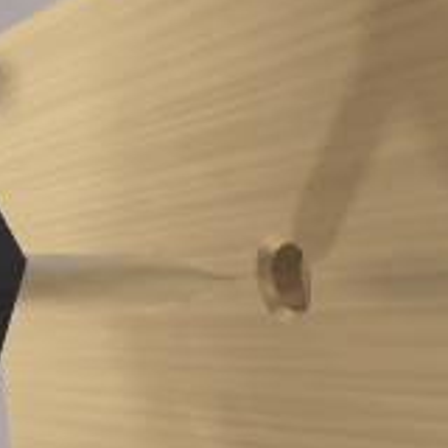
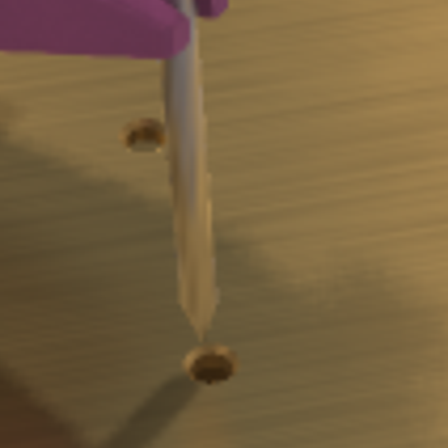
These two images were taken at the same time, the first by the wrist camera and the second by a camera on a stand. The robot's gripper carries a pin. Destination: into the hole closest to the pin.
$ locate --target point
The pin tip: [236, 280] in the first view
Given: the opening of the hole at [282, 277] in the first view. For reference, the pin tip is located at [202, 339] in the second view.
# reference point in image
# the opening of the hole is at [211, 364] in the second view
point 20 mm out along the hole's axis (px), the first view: [26, 282]
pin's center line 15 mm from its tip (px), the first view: [42, 283]
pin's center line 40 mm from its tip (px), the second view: [181, 87]
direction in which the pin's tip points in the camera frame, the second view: [-0.04, 0.67, 0.74]
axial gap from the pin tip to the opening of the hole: 4.2 mm
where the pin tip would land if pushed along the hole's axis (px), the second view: [203, 364]
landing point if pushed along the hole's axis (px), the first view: [290, 279]

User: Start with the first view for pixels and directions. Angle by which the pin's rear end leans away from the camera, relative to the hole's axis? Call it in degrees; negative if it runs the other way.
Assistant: -1
